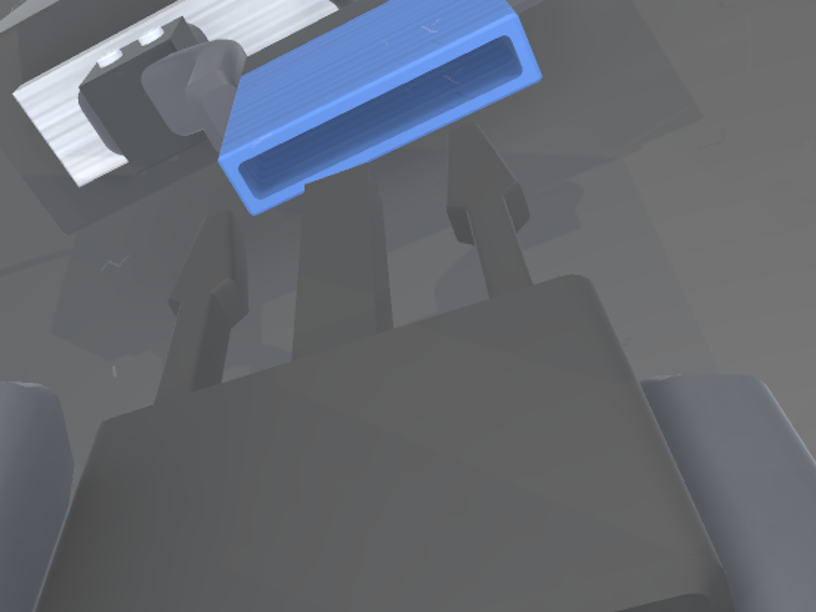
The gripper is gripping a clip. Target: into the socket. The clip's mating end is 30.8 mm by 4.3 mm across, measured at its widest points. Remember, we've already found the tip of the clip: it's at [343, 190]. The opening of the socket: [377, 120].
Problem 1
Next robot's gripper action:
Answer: Tilt the clip's back end 3° toward the viewer, pivoting on its tip. Turn it 6° anticlockwise, as seen from its back end. Move the clip 4.0 mm to the right and 2.6 mm toward the viewer. Then slide it straight in.
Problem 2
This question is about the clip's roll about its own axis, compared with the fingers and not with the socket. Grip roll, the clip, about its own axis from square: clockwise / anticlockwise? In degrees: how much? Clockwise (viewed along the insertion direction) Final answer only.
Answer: Anticlockwise, 21°
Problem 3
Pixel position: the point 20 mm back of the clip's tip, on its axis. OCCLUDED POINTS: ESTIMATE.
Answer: [344, 309]
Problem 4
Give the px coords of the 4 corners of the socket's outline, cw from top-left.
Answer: [235, 165], [508, 32], [525, 74], [257, 201]
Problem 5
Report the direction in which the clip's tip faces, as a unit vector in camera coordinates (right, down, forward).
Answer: [-0.02, -0.53, 0.85]
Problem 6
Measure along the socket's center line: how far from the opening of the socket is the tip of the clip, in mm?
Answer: 11.0 mm
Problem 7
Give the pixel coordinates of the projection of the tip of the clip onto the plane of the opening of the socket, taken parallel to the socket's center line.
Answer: [341, 147]
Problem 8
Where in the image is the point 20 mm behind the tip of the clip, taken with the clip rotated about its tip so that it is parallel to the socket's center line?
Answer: [349, 298]
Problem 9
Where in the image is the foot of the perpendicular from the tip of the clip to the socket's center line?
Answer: [383, 160]
